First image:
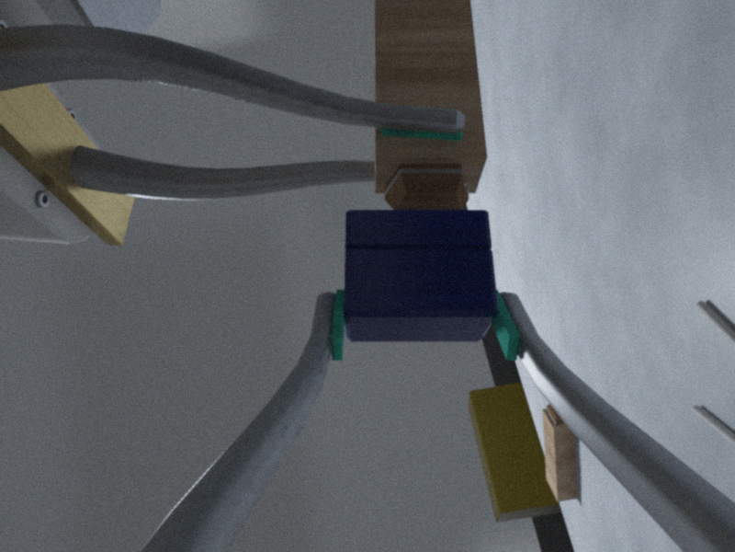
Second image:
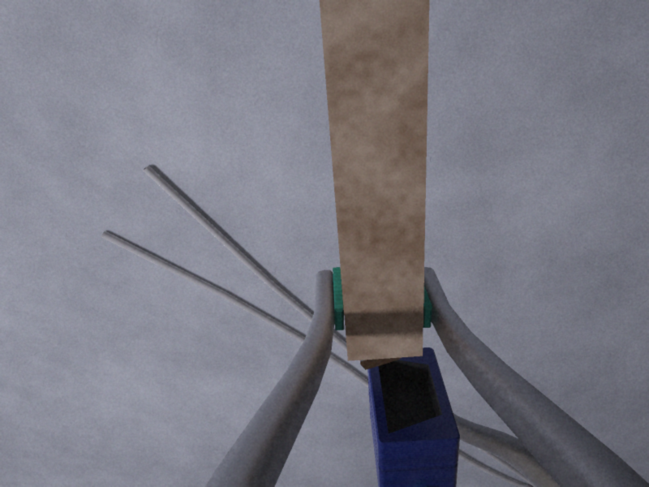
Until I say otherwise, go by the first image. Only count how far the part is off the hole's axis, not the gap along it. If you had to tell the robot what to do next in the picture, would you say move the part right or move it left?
I'd say move it left.
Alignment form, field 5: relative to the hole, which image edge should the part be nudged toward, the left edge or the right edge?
Left edge
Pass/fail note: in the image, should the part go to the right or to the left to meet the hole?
To the left
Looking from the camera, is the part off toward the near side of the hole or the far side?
Far side
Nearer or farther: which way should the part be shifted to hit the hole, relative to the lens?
Nearer
